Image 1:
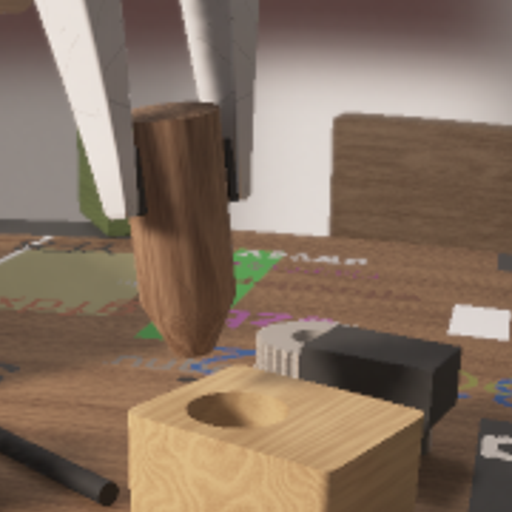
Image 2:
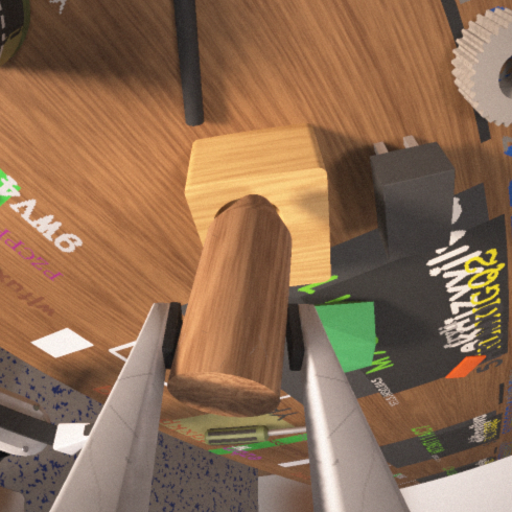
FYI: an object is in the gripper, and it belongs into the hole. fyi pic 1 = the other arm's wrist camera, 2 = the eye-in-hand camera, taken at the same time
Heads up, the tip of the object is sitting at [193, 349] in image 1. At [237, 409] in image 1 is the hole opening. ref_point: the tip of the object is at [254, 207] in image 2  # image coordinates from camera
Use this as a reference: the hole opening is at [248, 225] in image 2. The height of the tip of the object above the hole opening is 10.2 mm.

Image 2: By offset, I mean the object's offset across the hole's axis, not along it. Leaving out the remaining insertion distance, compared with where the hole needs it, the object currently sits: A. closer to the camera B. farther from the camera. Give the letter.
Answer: A
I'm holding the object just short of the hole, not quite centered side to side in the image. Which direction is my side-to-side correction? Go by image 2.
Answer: Leftward.
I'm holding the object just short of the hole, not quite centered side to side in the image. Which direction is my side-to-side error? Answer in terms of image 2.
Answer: Rightward.
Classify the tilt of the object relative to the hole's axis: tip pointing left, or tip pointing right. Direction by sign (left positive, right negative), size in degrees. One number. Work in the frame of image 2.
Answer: -8
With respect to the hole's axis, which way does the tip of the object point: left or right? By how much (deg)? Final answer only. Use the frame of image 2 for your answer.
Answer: 8° right
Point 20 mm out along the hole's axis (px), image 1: [239, 325]
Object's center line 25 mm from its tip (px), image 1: [183, 249]
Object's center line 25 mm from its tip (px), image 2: [243, 274]
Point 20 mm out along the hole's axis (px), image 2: [250, 270]
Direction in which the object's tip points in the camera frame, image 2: [0.15, -0.70, 0.70]
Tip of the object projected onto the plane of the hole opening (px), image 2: [253, 186]
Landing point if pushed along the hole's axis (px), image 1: [193, 389]
